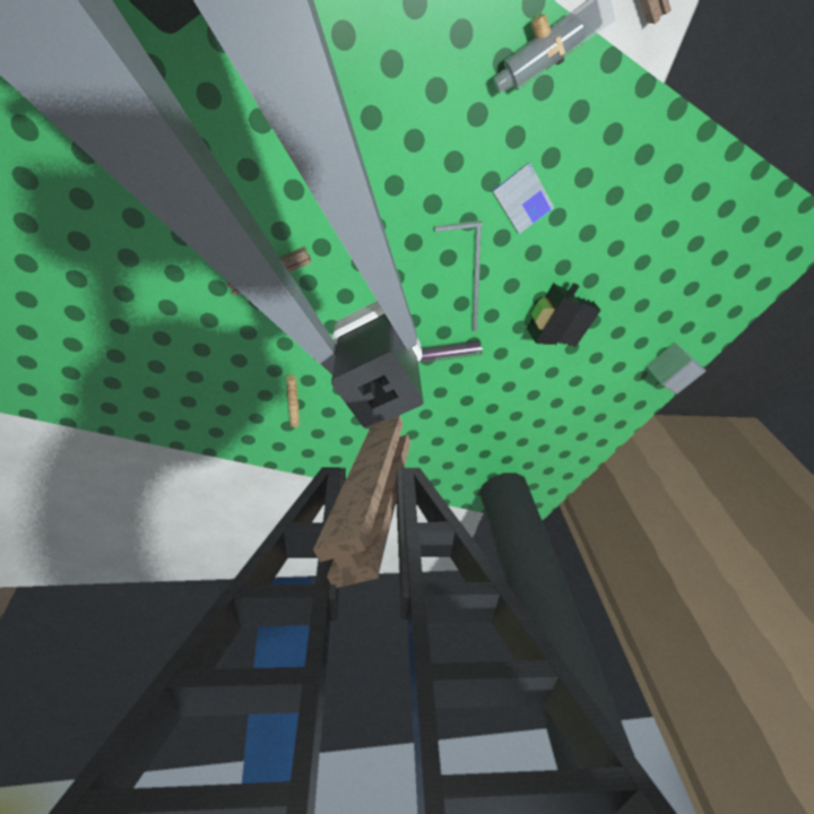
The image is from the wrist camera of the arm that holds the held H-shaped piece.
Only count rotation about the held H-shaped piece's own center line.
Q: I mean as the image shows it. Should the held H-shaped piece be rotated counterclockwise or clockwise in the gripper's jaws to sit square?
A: clockwise
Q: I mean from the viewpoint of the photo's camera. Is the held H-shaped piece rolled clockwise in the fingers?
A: no
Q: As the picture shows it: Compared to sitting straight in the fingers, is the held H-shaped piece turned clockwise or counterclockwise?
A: counterclockwise
